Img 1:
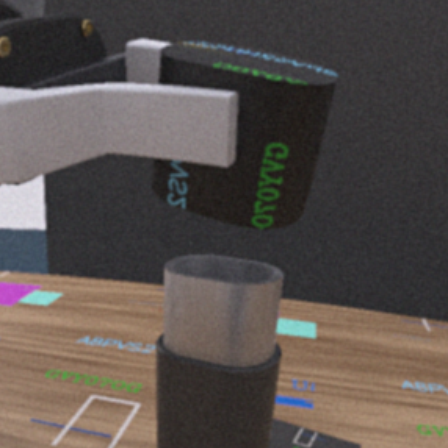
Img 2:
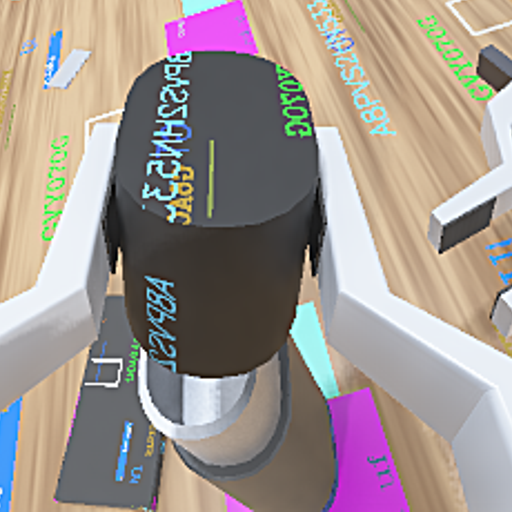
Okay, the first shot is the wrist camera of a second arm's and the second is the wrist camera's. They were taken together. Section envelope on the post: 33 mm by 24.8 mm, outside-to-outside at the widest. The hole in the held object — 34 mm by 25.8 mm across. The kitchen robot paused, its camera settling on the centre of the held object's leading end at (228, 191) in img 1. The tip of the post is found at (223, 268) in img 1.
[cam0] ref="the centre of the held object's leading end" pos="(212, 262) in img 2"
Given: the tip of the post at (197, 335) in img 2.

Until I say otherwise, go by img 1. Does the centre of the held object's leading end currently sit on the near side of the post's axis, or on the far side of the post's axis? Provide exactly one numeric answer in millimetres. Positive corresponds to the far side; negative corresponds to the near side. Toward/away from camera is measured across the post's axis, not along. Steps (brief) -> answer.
Img 1: leading end at (228, 191), post at (223, 268)
Img 2: leading end at (212, 262), post at (197, 335)
Let g be the gap along the axis, d the offset away from img 1's camera, and s the offset to the right in img 1
s ≈ 0.3 mm
In img 1 it looks 19.1 mm out along the axis: 0.96 g + 0.27 d = 19.1
In img 2 it looks 9.6 mm across the axis (right is positive): -0.91 d + 0.41 s = 9.6
Solving: g = 22.8 mm, d = -10.4 mm
=> -10.4
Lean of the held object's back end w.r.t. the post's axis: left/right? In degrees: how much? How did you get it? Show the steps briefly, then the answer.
Leading end at (228, 191)
30 mm back along its center line: (247, 75)
If it were straight, that would be at (234, 71)
The difference has a component of 12.1 px right
At about 4.44 px/mm, that's 12.1 / 4.44 = 2.7 mm
Its back end leans asin(2.7 / 30) = 5° that way, so its leading end points left
=> right, 5 deg
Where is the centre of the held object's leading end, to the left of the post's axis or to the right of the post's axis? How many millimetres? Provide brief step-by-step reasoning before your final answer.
Leading end at (228, 191), post at (223, 268)
Gap along the axis ≈ 22.8 mm
Pushed straight on, it lands at (223, 279)
Its miss has a component of 1.1 px right
Scale that way ≈ 3.73 px/mm
Offset = 1.1 / 3.73 = 0.3 mm
=> right, 0.3 mm
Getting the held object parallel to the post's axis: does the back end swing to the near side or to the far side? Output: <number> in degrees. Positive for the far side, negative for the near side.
20
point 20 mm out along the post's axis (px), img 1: (227, 197)
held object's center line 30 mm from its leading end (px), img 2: (216, 139)
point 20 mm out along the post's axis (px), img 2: (165, 297)
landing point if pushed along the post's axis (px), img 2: (242, 310)
